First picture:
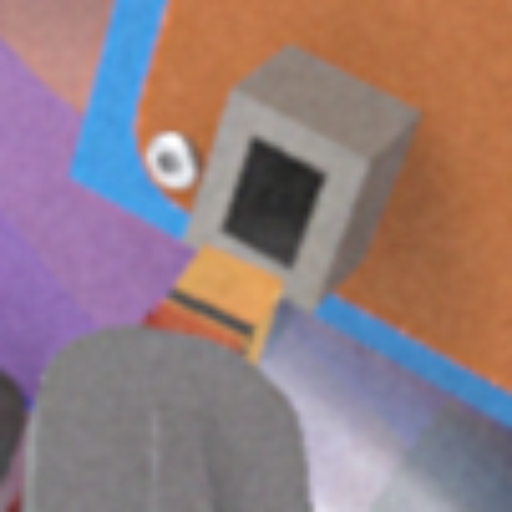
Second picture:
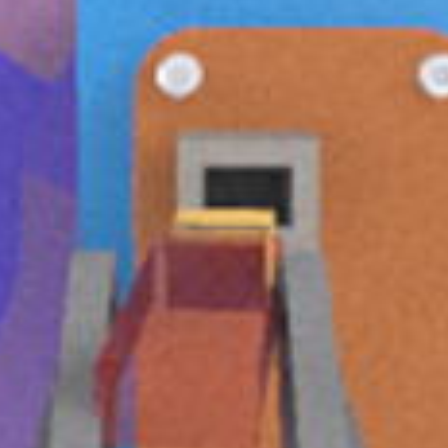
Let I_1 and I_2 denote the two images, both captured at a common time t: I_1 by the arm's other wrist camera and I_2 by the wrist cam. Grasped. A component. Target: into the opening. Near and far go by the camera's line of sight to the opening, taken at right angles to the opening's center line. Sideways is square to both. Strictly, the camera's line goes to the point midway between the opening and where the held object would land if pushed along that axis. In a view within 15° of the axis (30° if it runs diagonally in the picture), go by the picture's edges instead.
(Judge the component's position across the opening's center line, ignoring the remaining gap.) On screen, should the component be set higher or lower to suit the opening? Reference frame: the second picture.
higher

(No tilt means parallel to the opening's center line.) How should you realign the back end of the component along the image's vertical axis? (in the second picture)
Tilt it up

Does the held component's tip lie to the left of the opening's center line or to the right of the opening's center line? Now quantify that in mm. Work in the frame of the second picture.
left, 2.7 mm

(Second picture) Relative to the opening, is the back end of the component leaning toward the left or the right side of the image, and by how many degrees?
Toward the left side, 7 degrees

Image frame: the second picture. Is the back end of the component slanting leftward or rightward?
It slants leftward.
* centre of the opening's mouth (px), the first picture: x=272, y=203
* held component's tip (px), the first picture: x=232, y=304
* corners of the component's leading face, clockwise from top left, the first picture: x=207, y=244, x=283, y=279, x=256, y=363, x=183, y=328
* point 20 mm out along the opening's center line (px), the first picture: x=151, y=312
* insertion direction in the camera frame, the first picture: [0.51, -0.42, 0.75]
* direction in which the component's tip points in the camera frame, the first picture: [0.43, -0.56, 0.71]
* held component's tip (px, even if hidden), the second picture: x=227, y=240
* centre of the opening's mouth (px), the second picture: x=248, y=197
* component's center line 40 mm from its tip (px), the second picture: x=181, y=385
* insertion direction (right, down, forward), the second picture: [0.00, -0.10, 1.00]
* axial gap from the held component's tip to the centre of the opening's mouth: 10.9 mm
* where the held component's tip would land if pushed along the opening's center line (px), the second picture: x=224, y=223
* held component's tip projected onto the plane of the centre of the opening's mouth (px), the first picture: x=294, y=245
